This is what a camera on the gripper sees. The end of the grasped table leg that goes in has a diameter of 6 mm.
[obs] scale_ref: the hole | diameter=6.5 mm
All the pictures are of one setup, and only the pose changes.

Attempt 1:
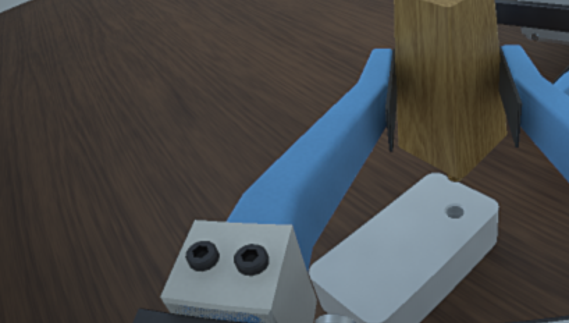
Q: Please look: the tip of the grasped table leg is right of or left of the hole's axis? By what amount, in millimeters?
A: 1 mm right
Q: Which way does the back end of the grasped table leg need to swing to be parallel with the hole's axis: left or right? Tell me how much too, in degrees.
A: 1.9° right
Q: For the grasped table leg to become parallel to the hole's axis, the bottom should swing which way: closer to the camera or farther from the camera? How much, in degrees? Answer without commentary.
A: 4.9° closer
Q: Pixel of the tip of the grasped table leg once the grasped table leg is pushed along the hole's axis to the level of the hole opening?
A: [456, 213]

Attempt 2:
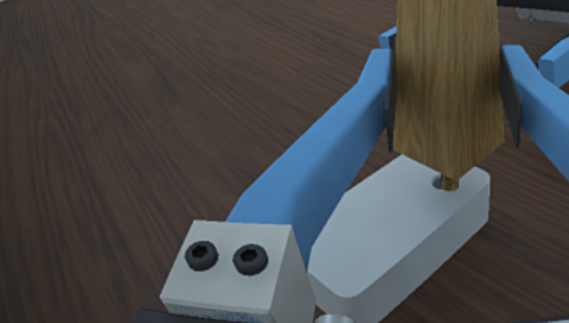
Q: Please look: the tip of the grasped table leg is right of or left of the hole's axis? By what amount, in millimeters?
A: 2 mm right
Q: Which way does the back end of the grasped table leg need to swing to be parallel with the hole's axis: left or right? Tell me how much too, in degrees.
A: 0.1° right
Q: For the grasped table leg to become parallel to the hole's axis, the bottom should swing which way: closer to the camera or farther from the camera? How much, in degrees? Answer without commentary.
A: 0.9° farther
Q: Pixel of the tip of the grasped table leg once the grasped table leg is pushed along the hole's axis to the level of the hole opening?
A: [450, 186]

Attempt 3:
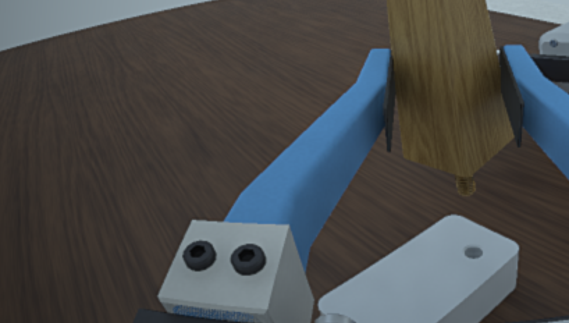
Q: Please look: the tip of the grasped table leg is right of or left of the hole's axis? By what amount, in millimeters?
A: 3 mm left
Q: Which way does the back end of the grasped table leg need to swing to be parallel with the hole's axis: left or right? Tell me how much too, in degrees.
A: 7.8° right
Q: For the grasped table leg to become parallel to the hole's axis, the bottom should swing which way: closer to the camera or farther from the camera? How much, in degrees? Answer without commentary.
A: 2.1° closer
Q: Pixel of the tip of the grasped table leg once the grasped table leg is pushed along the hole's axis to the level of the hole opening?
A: [466, 251]
